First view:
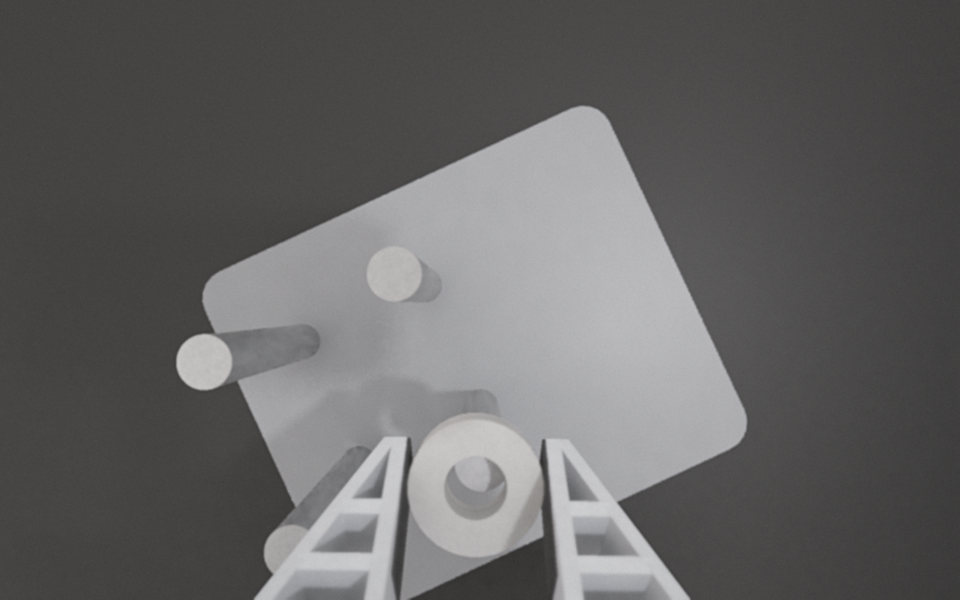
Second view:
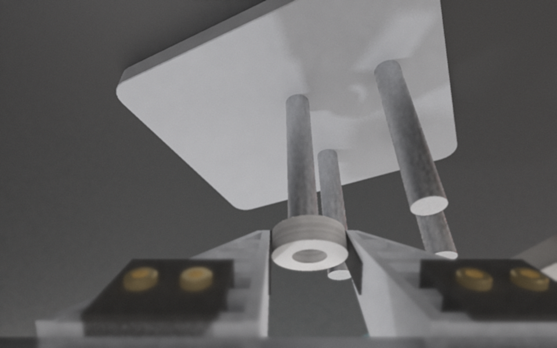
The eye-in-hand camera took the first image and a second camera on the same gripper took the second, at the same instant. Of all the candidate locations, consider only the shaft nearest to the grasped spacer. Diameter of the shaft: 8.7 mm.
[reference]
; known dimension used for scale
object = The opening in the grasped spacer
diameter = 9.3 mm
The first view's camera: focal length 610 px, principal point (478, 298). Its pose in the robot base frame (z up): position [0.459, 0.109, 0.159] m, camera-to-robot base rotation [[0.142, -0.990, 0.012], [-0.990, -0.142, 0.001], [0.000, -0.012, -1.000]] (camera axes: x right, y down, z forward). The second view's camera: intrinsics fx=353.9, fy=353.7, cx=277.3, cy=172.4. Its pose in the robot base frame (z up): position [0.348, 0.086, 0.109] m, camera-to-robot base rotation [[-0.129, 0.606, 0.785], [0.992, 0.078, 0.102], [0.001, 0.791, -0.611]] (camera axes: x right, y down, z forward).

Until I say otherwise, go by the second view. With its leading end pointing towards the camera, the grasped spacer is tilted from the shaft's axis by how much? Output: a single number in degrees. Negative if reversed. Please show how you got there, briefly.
Leading end at (308, 232)
10 mm back along its center line: (310, 267)
If it were straight, that would be at (310, 267)
The difference has a component of 0.3 px further from the camera
At about 1.56 px/mm, that's 0.3 / 1.56 = 0.2 mm
Its tail end leans asin(0.2 / 10) = 1° that way, so its leading end points nearer to the camera
So: +1
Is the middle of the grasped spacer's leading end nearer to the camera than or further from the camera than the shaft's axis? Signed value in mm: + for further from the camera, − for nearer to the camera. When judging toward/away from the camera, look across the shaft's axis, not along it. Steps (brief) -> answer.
The second view: leading end at (308, 232), shaft at (304, 234)
The first view: leading end at (475, 475), shaft at (482, 464)
Let g be the gap along the axis, d the offset away from the second view's camera, and s the offset to the right in the second view
s ≈ 1.1 mm
In the second view it looks -0.5 mm out along the axis: 0.88 g + 0.47 d = -0.5
In the first view it looks 1.7 mm out along the axis: 0.25 g - 0.97 d + 0.05 s = 1.7
Solving: g = 0.3 mm, d = -1.6 mm
So: -1.6
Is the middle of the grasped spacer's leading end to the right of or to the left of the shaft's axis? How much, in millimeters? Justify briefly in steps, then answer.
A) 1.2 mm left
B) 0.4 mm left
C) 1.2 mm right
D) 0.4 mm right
Leading end at (308, 232), shaft at (304, 234)
Gap along the axis ≈ 0.4 mm
Pushed straight on, it lands at (308, 231)
Its miss has a component of 4.2 px to the right
Scale that way ≈ 3.65 px/mm
Offset = 4.2 / 3.65 = 1.2 mm
So: C
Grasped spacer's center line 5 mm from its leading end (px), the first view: (475, 484)
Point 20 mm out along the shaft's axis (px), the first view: (483, 505)
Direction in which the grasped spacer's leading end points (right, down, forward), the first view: [0.00, 0.03, 1.00]
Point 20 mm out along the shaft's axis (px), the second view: (307, 308)
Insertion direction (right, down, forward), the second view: [0.00, -0.79, 0.61]
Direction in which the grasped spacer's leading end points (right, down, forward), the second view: [0.00, -0.80, 0.59]
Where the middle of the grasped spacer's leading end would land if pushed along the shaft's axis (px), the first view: (475, 475)
